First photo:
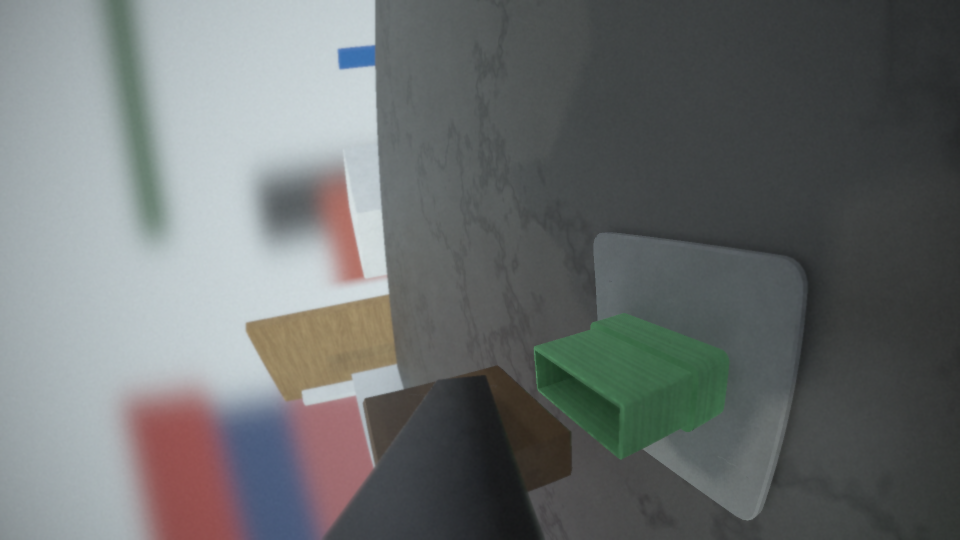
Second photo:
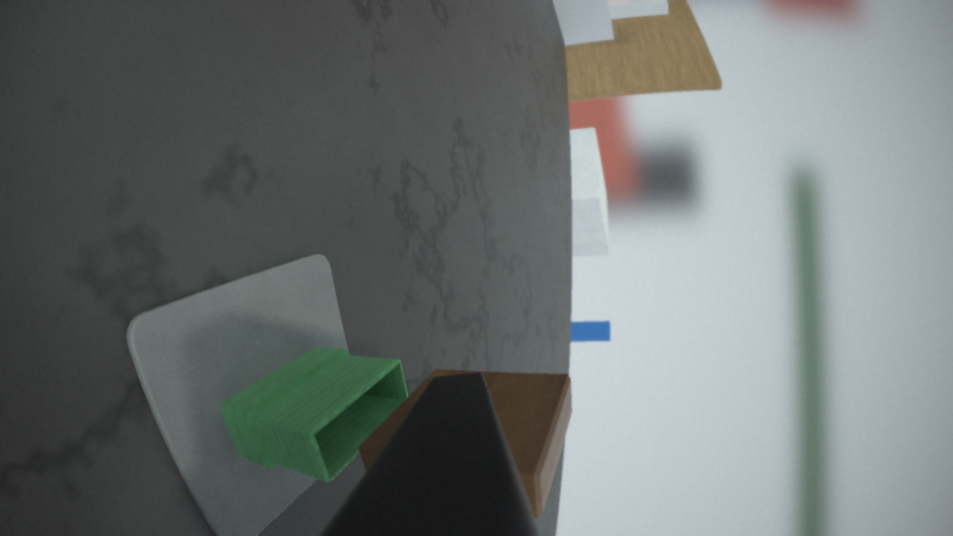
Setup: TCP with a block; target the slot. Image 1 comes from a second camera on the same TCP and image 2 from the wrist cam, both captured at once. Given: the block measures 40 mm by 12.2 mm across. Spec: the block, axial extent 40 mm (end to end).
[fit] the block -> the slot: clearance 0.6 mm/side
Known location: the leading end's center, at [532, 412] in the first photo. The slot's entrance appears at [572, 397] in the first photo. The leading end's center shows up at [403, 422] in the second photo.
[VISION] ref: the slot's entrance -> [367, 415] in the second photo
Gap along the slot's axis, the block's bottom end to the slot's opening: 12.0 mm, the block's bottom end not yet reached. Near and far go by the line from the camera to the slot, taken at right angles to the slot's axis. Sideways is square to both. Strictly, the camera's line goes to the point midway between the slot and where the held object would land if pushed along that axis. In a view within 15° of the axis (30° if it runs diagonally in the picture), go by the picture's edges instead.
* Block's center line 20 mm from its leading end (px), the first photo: [457, 436]
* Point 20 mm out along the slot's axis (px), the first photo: [502, 420]
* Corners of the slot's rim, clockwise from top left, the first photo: [534, 350], [619, 408], [618, 455], [538, 388]
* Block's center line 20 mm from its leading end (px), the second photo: [475, 431]
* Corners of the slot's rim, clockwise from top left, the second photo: [314, 434], [399, 363], [407, 400], [330, 478]
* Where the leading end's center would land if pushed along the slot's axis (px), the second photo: [366, 416]
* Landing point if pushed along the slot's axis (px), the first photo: [573, 398]

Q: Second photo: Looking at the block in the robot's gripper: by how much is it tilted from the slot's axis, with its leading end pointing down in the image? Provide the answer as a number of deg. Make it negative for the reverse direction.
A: 0

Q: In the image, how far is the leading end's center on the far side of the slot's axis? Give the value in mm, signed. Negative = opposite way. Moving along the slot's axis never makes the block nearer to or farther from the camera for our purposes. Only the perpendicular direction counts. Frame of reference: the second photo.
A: -0.5

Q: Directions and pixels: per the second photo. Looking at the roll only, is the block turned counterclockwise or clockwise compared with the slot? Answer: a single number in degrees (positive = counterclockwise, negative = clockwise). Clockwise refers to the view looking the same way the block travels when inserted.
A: 0
